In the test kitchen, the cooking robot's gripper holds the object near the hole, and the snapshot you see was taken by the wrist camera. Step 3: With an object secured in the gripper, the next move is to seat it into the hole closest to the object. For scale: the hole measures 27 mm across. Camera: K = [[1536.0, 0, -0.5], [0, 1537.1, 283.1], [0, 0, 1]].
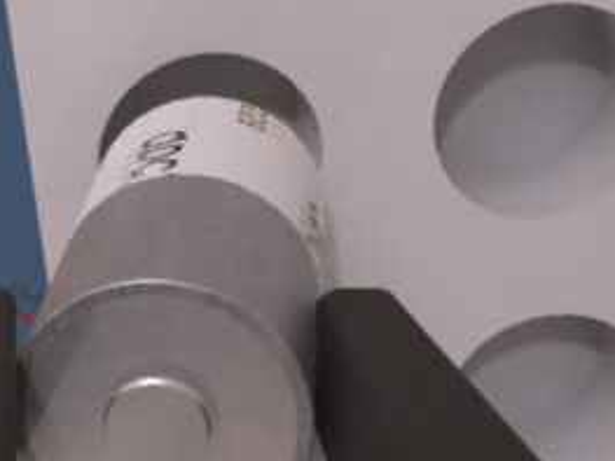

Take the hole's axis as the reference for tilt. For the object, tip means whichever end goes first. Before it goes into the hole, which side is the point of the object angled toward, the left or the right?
It's angled toward the right.
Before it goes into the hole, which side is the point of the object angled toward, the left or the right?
It's angled toward the right.
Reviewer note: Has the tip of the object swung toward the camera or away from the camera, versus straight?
The tip has swung 4° away from the camera.
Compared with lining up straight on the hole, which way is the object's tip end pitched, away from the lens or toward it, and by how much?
Away from the lens, 4°
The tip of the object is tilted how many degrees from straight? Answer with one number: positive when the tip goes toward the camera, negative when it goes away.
-4°
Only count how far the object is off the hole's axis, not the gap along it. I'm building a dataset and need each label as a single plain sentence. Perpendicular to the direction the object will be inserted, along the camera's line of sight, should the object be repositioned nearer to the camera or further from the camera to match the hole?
It should be repositioned nearer to the camera.
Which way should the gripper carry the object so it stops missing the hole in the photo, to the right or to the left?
It should carry it to the right.
